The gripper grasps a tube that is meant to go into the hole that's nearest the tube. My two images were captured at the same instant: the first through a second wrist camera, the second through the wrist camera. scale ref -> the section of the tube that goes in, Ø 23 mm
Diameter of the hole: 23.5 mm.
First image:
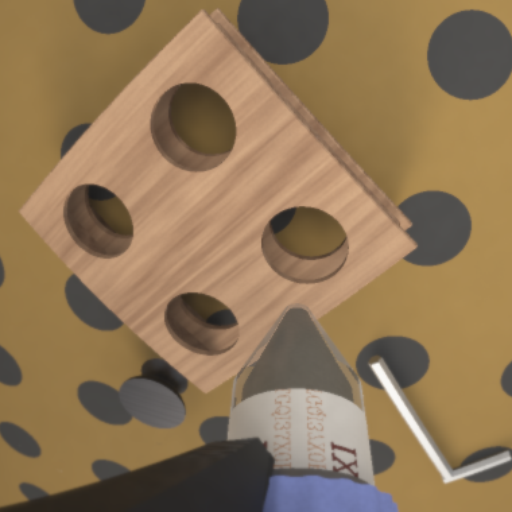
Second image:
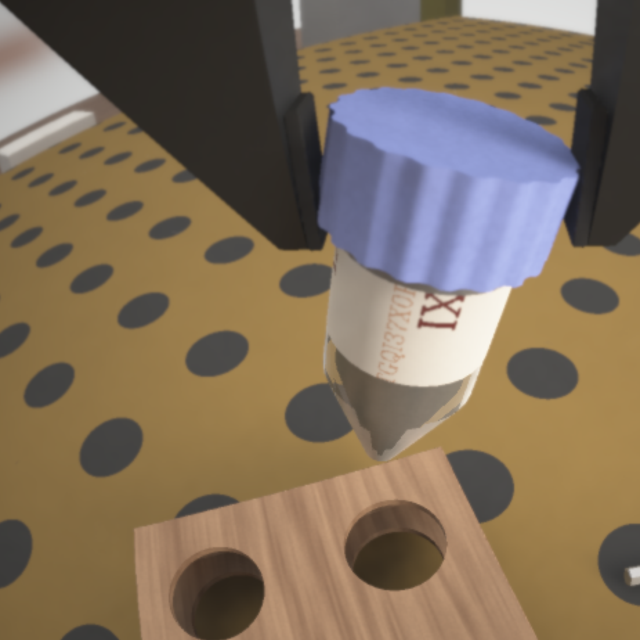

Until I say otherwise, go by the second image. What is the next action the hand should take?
Tilt the tube's tail end 11.8 degrees to the left, pivoting on its tip. Move the tube 1.9 mm toward the viewer. Then slide it straight in.
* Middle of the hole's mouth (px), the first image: (304,246)
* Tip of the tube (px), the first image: (297,313)
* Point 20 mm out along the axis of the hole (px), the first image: (297,285)
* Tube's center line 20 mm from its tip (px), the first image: (297,389)
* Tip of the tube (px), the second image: (380,448)
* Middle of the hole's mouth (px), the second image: (395,543)
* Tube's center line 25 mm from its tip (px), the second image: (404,344)
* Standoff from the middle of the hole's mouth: 33.6 mm
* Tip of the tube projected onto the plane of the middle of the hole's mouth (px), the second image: (392,536)
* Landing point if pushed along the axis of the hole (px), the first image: (309,242)
